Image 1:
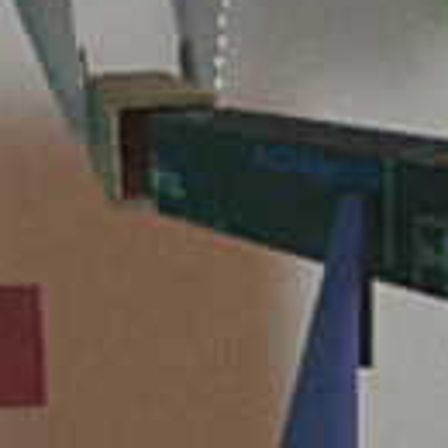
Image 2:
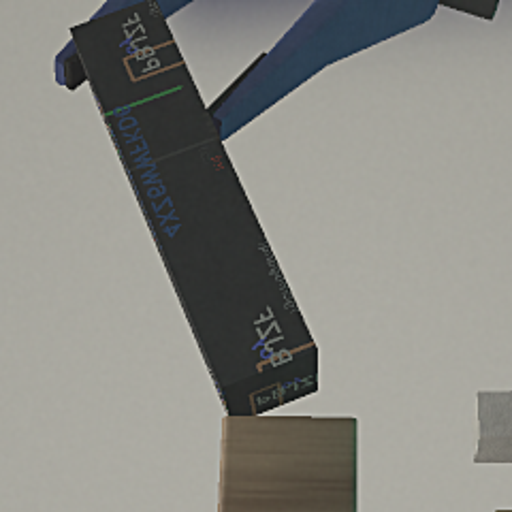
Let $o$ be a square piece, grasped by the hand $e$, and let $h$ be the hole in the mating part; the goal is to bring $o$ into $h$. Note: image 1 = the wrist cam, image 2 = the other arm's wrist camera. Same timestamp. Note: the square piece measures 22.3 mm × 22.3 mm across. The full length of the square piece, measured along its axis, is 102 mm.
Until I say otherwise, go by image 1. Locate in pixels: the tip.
x=190, y=158
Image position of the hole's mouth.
x=163, y=151
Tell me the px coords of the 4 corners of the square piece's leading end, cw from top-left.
x=148, y=116, x=226, y=106, x=229, y=197, x=153, y=212
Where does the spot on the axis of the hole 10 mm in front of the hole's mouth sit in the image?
x=170, y=157
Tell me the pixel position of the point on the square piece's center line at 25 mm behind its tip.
x=256, y=172
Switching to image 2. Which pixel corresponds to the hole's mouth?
x=291, y=439
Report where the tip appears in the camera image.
x=272, y=389
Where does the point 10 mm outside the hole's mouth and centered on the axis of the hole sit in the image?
x=292, y=397
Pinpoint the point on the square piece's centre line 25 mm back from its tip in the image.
x=232, y=298
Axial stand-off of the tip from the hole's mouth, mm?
11.8 mm
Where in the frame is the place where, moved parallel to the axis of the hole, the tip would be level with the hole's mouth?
x=270, y=439
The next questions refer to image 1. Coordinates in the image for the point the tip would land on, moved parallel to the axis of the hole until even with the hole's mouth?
x=181, y=150
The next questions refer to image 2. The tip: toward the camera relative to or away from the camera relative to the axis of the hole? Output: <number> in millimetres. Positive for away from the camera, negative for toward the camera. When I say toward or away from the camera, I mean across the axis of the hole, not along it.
0.3
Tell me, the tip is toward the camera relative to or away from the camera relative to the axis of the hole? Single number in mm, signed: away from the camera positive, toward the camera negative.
0.3
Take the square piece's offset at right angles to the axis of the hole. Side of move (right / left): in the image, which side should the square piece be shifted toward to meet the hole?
Right
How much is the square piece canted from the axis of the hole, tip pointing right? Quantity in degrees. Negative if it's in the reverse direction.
24
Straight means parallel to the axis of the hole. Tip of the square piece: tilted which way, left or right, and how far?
24° to the right
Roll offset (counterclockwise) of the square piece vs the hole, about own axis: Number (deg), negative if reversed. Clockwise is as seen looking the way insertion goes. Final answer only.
0
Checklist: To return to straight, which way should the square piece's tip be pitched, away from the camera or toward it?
The tip should be pitched 2° away from the camera.
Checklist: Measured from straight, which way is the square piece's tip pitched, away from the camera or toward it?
The tip is pitched 2° toward the camera.
